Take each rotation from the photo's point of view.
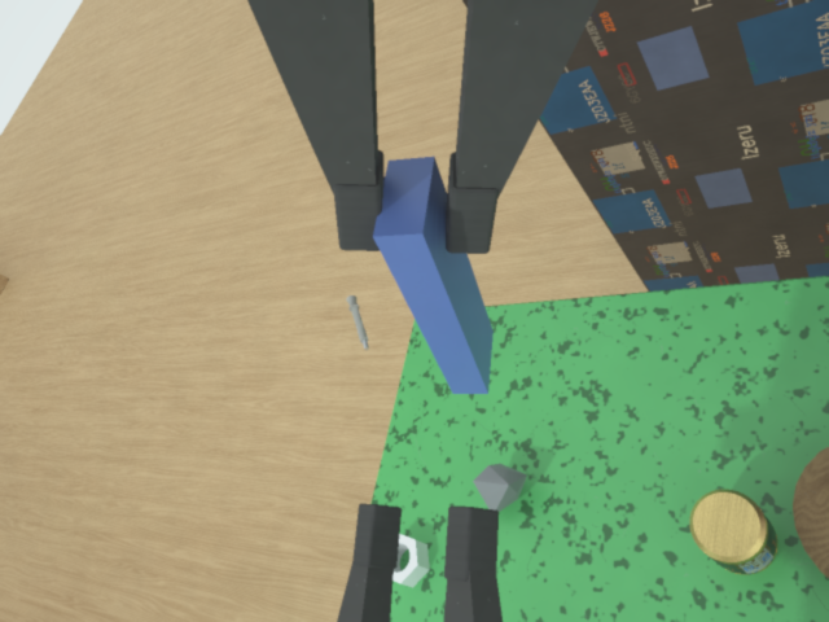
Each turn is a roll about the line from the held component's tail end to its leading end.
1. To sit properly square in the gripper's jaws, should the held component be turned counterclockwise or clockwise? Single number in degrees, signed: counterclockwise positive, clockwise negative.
6
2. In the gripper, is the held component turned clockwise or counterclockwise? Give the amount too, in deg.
clockwise, 6 degrees
